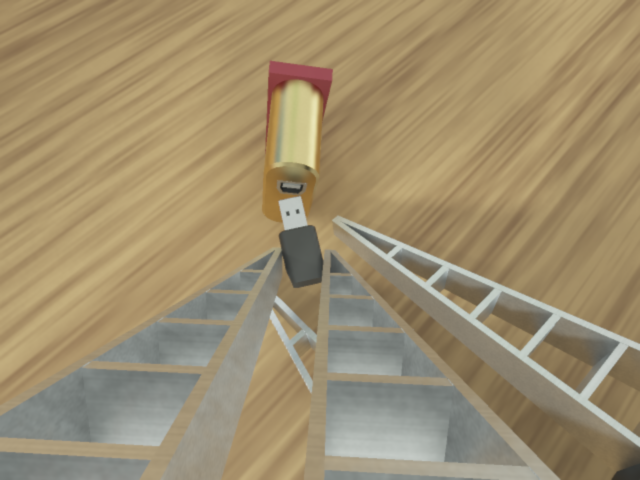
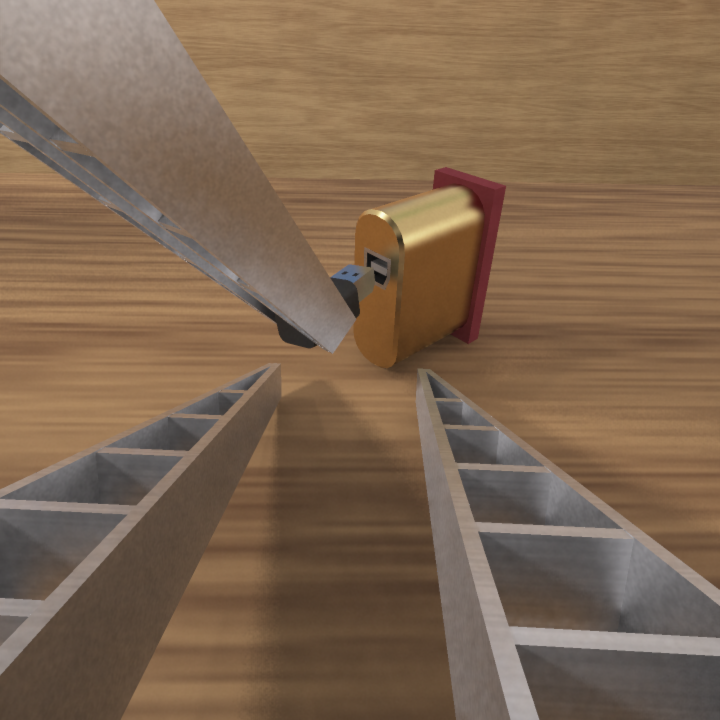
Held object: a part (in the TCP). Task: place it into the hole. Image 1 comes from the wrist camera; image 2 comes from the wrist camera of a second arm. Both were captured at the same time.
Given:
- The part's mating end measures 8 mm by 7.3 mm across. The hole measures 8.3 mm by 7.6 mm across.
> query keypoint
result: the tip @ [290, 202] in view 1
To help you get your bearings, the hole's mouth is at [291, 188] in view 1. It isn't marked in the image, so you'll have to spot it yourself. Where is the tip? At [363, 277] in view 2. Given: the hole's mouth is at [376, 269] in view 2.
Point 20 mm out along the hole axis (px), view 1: [287, 239]
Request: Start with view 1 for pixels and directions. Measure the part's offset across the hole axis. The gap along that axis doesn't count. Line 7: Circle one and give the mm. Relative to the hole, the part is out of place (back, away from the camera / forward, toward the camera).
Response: Back, away from the camera, 0.9 mm
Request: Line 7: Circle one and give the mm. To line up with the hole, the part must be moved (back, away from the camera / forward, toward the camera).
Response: Forward, toward the camera, 0.9 mm
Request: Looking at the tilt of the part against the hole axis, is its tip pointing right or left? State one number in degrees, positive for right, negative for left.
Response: -16
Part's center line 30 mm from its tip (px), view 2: [296, 328]
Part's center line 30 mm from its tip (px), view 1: [307, 280]
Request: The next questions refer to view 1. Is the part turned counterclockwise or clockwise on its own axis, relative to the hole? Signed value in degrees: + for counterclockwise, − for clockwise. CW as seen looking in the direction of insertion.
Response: 9
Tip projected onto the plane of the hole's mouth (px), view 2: [376, 272]
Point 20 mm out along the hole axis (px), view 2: [321, 292]
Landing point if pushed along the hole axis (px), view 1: [291, 189]
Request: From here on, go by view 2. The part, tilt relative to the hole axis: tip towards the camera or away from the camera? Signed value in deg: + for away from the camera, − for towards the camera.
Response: 13
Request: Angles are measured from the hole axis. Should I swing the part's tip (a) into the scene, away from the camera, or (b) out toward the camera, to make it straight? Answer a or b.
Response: b
